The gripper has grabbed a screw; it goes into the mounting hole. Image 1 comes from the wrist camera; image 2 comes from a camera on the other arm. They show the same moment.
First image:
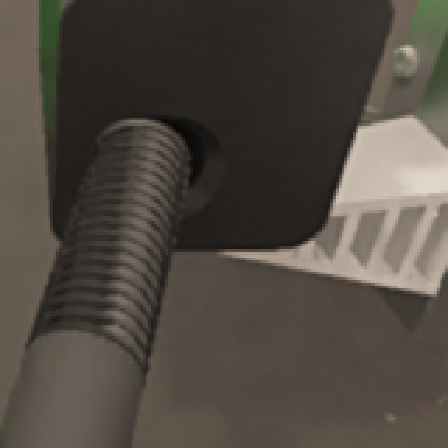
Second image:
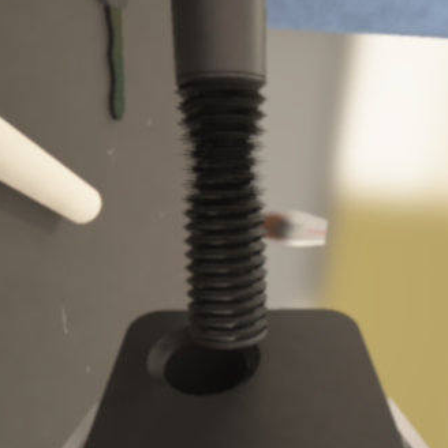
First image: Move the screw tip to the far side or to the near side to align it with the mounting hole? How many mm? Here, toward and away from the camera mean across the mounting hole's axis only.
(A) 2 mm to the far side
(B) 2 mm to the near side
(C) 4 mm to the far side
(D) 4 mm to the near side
C
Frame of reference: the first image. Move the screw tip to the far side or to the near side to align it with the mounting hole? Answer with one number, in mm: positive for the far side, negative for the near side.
4
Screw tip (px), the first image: (141, 159)
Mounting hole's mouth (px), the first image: (157, 173)
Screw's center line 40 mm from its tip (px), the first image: (70, 418)
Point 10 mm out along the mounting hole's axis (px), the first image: (167, 225)
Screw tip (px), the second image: (228, 334)
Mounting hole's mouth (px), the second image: (204, 356)
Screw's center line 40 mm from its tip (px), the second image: (219, 36)
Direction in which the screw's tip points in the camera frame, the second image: [0.02, 0.96, 0.29]
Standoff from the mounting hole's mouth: 2 mm
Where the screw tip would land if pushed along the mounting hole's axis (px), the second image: (228, 345)
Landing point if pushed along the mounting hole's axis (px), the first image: (139, 149)
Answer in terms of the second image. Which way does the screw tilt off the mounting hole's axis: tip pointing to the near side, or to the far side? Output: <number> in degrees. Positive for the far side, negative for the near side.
-15
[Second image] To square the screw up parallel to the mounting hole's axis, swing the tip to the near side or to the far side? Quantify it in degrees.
Far side, 15°
